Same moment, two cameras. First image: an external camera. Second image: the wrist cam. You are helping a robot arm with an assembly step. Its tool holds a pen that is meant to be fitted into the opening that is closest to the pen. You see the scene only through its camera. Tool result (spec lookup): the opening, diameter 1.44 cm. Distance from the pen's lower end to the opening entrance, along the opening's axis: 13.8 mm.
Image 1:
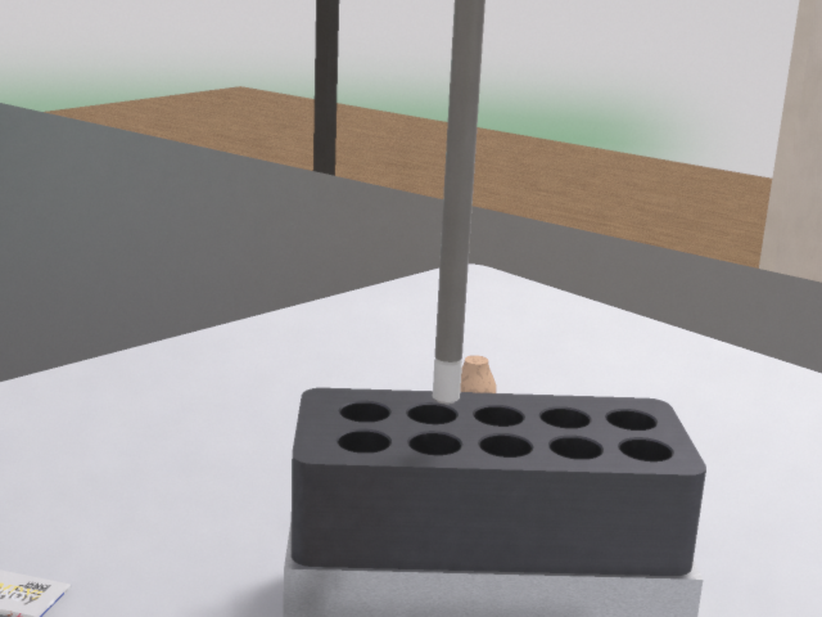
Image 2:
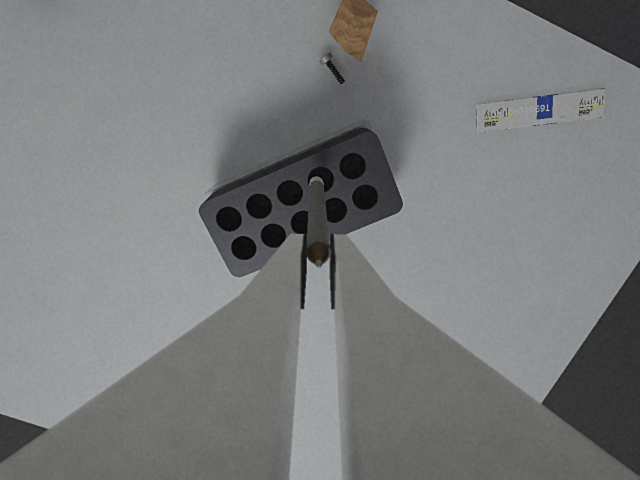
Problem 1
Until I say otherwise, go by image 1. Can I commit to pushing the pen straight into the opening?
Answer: Yes. It's lined up and straight, so slide it straight in.
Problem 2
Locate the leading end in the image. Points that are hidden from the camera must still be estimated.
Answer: (445, 399)
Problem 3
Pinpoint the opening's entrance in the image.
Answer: (435, 442)
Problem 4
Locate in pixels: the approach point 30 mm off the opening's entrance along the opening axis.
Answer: (440, 341)
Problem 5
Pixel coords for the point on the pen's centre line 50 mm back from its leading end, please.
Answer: (456, 220)
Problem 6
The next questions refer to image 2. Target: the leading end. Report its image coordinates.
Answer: (316, 183)
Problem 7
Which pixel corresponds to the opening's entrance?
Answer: (321, 179)
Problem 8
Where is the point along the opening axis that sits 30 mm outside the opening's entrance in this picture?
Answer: (321, 190)
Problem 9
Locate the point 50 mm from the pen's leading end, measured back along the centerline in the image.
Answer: (317, 204)
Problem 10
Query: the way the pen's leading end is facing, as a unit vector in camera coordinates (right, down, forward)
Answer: [-0.01, -0.31, 0.95]
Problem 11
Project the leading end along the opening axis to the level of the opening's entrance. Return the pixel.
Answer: (316, 178)
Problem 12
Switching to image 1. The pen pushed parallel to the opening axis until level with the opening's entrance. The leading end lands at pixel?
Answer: (443, 446)
